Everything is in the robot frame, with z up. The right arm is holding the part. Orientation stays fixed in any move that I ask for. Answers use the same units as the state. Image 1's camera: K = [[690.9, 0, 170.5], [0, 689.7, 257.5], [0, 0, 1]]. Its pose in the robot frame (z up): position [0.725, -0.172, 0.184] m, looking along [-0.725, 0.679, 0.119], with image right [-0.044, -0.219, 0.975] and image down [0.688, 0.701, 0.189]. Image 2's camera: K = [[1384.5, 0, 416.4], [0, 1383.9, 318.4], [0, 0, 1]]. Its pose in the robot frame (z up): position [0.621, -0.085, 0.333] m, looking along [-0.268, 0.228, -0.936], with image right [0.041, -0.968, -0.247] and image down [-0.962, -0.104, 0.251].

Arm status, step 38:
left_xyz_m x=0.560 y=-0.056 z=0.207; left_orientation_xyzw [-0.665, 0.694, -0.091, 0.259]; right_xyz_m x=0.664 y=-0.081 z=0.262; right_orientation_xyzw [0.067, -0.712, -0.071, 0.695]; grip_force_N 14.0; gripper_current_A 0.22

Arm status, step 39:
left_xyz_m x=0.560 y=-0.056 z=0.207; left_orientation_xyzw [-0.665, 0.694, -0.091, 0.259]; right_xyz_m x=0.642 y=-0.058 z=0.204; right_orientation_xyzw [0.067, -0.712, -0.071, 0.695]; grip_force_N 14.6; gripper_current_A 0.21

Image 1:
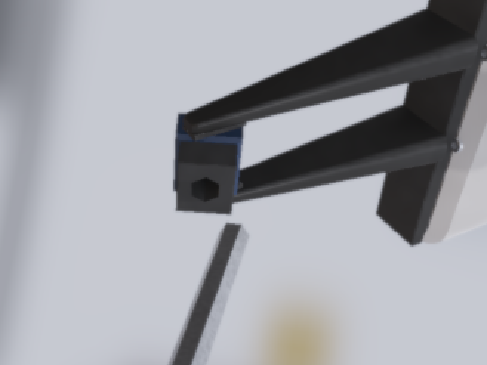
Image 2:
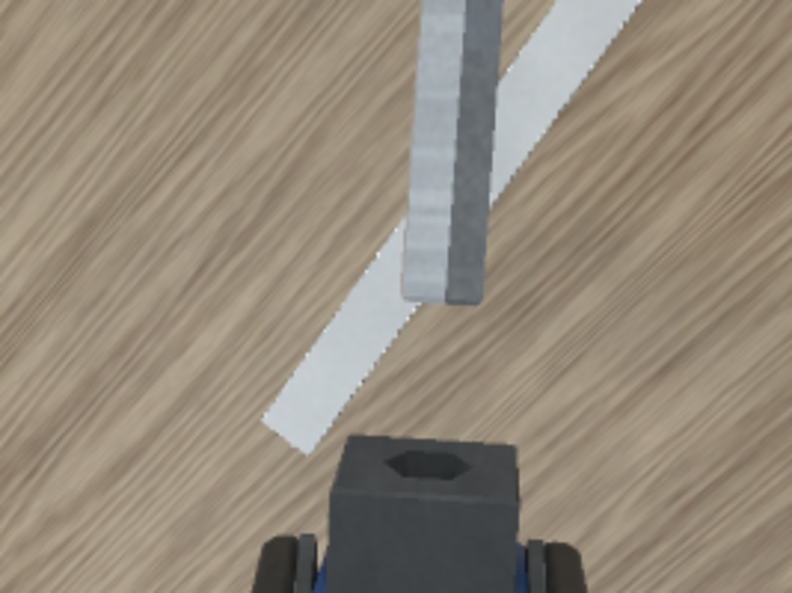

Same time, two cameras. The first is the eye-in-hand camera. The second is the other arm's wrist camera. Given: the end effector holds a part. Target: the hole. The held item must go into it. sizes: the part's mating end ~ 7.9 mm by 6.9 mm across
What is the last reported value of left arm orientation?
[-0.665, 0.694, -0.091, 0.259]

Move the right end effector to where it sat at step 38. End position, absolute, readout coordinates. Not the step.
x=0.664 y=-0.081 z=0.262
